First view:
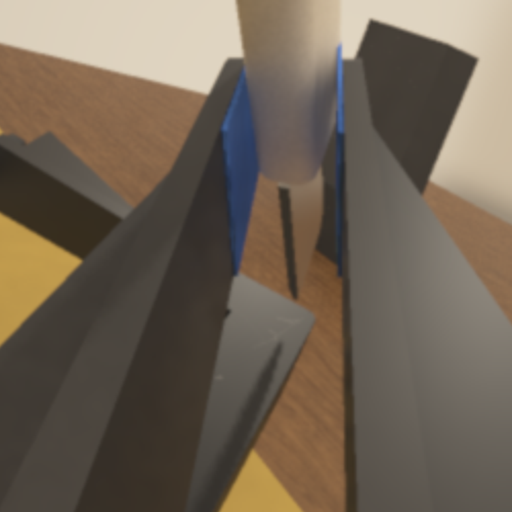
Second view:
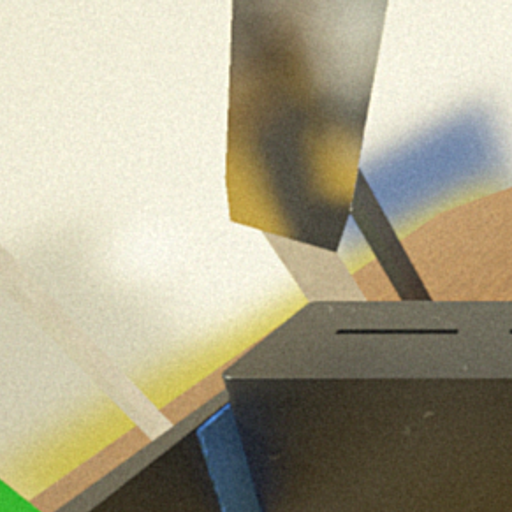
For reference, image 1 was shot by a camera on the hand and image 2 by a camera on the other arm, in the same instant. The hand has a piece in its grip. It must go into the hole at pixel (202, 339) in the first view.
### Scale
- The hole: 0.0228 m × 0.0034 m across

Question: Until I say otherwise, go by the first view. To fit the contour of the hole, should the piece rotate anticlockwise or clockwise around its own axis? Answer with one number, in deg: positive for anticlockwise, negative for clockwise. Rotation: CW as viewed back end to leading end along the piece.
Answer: -9
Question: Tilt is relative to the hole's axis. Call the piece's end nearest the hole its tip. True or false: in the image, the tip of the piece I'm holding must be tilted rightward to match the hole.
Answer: False
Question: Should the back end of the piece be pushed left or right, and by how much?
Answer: Right, 13°
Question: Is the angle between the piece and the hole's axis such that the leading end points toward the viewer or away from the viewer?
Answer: Away
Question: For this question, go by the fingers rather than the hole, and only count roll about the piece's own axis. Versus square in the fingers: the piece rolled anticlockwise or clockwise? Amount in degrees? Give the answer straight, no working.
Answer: 14° clockwise
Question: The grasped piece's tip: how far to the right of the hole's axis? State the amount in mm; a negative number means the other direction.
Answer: 17.4
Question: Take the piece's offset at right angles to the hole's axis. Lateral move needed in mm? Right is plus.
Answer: -17.4 mm
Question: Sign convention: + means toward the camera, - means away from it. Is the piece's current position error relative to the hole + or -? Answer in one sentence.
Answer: The error is -.
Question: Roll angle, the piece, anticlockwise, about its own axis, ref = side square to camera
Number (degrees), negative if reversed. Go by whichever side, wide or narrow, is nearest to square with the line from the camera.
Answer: -19
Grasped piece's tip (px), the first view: (306, 264)
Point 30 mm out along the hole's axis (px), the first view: (229, 251)
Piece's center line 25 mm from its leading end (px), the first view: (304, 209)
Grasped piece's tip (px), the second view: (285, 236)
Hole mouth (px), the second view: (397, 331)
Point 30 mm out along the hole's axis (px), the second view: (377, 151)
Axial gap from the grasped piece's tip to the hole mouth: 14.8 mm
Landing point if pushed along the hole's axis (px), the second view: (300, 310)
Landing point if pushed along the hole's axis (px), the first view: (291, 302)
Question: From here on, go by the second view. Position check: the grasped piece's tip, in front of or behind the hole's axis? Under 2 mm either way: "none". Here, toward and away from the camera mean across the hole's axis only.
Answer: Behind
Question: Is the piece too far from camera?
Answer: Yes
